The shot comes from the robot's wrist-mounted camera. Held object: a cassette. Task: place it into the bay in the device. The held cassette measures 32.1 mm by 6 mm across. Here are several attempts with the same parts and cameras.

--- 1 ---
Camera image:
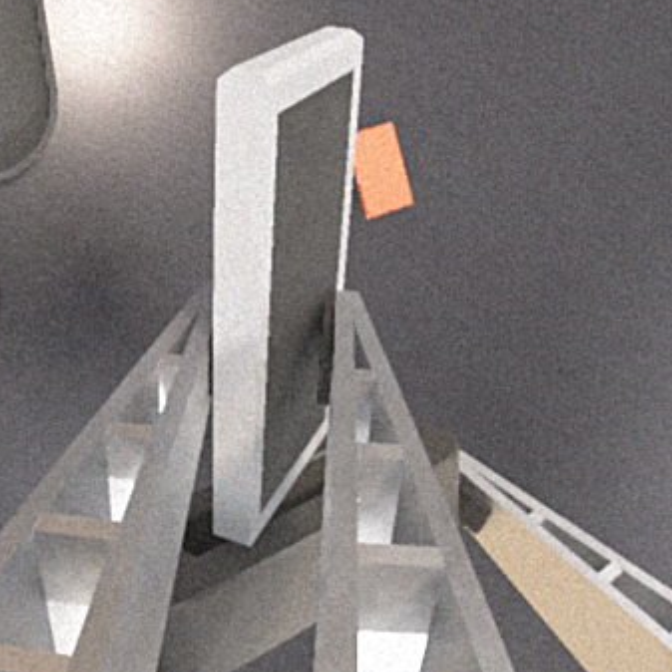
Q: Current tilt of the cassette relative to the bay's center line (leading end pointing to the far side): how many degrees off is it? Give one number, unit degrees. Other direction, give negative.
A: +10

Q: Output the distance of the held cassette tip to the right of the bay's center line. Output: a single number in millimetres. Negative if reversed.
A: +1.0

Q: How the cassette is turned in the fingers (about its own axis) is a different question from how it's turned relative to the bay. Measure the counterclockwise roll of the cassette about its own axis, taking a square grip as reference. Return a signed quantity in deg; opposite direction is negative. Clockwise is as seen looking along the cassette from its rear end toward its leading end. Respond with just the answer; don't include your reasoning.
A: -19

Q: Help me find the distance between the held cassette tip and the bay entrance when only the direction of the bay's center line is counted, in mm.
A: 2.3

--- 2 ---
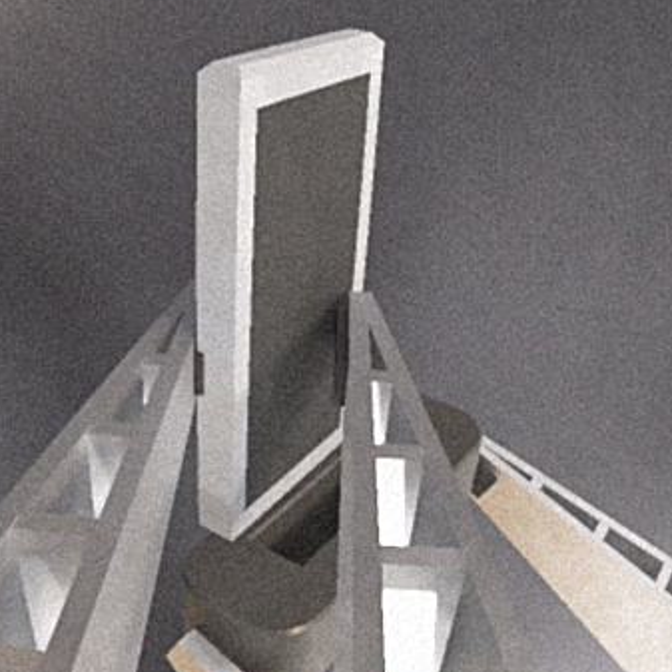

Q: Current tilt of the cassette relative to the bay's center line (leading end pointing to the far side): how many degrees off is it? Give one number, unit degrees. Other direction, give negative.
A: -1

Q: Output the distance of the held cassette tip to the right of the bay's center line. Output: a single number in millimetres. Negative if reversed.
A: -10.0

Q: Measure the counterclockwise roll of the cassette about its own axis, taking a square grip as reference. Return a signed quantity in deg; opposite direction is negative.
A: -31

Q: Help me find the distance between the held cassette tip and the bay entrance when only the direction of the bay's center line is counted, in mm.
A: 6.1

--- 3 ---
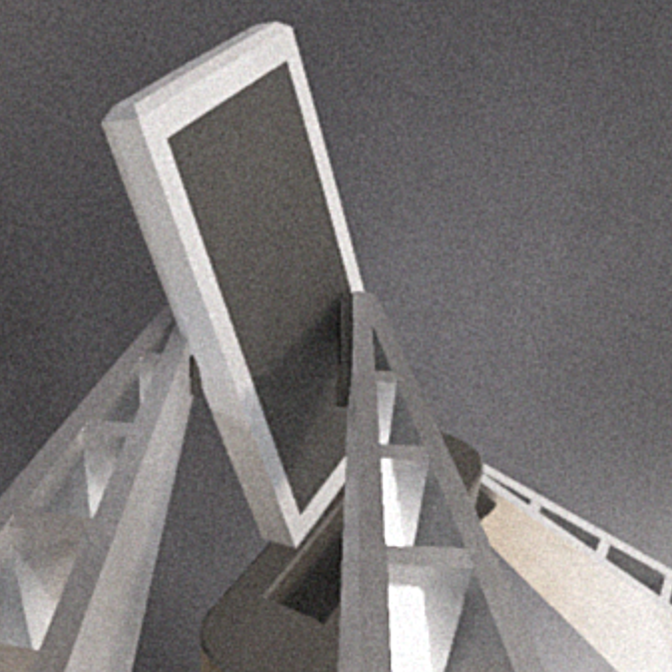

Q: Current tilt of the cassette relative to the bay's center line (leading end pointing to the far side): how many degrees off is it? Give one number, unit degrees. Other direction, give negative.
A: +3

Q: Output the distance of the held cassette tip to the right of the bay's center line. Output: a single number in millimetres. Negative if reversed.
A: -3.4

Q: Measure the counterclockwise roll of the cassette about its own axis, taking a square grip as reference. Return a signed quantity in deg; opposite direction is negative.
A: -29

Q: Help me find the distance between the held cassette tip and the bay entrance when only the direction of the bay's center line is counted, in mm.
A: 8.9

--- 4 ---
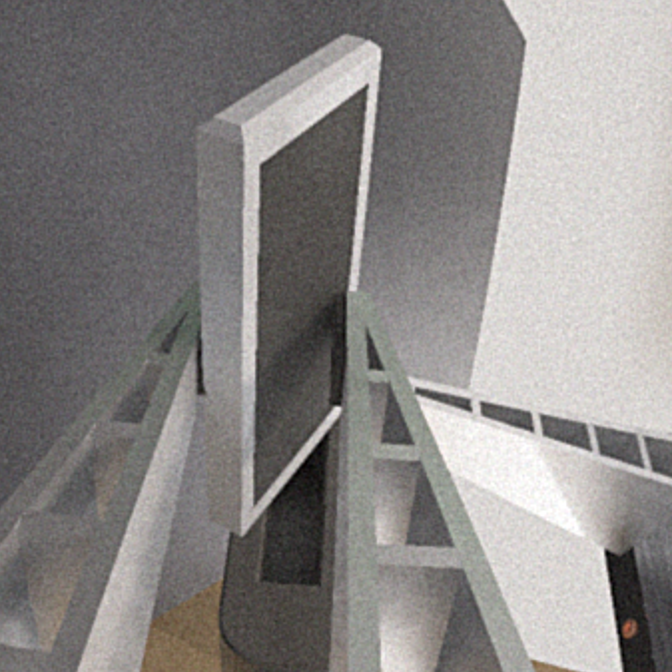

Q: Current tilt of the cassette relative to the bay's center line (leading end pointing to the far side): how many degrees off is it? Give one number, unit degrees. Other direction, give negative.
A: -2

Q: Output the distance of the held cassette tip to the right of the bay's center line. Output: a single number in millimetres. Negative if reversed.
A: -3.0

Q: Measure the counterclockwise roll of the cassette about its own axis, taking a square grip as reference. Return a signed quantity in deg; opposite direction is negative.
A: -27

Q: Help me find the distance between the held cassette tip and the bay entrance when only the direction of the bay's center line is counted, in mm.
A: 9.5

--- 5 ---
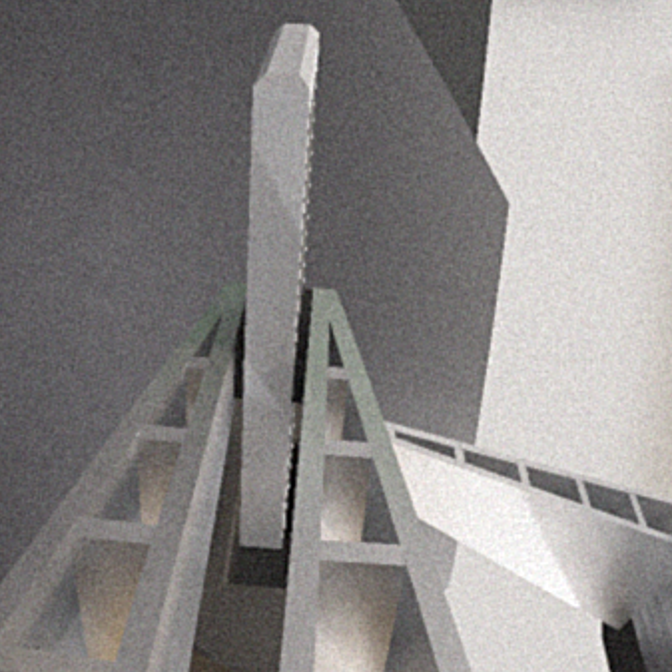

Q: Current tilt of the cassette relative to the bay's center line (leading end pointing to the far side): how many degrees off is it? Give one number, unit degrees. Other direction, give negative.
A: 0

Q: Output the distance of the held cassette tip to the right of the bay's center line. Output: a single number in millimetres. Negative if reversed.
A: 0.0

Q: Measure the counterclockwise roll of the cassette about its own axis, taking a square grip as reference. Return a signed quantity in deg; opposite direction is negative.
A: 0

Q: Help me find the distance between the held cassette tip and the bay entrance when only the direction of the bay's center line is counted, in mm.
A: 4.8

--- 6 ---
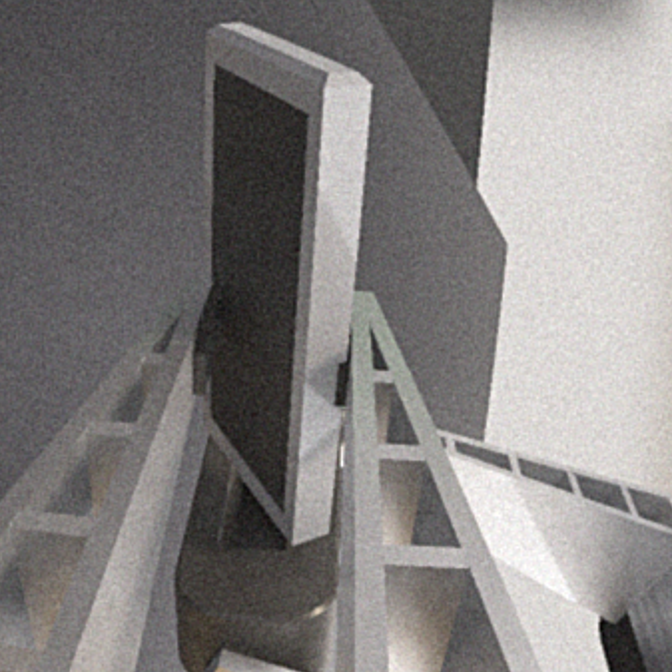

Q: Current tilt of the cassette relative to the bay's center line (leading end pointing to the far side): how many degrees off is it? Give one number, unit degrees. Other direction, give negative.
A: +3

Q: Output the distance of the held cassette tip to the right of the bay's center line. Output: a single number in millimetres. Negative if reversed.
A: -0.1

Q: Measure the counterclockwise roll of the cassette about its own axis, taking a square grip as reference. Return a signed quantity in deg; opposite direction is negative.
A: +32

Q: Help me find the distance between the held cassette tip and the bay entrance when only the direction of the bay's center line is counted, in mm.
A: 3.6

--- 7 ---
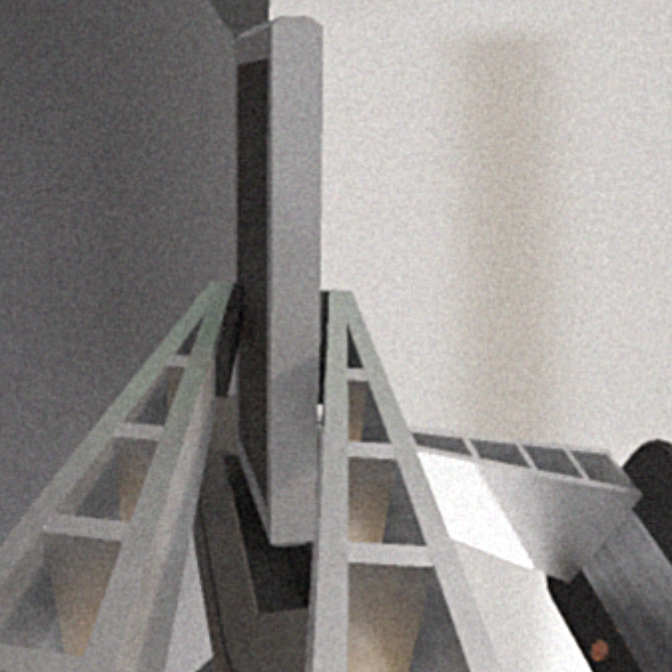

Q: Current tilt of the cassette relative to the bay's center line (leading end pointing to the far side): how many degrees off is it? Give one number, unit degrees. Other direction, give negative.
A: -15

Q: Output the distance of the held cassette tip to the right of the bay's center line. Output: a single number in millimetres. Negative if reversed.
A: 0.0

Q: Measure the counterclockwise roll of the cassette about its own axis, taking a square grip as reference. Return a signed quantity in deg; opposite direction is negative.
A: +14

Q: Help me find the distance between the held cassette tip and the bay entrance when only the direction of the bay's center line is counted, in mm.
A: 5.1

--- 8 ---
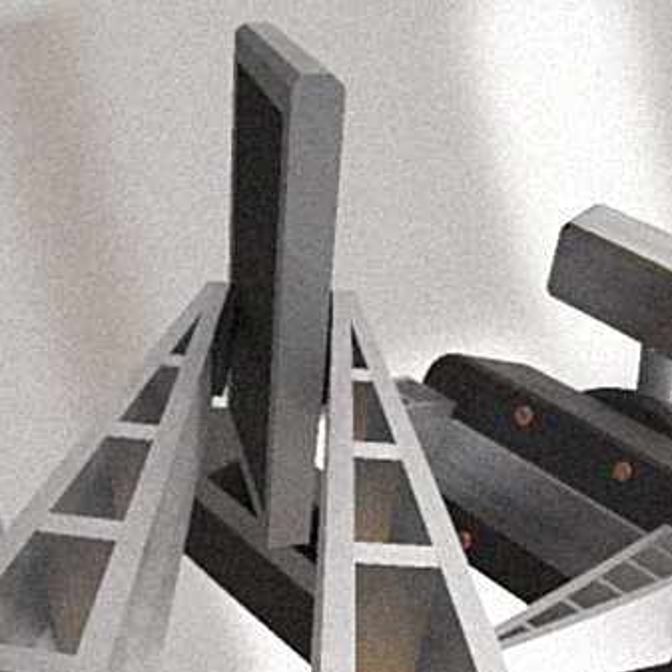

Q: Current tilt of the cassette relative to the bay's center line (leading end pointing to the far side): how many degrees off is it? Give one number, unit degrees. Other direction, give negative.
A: 0

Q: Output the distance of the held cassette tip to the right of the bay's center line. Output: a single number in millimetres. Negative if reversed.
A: -4.9

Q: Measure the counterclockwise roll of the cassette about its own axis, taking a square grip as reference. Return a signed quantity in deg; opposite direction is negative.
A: +18

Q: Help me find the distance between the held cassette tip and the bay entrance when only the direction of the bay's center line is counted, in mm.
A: 11.5
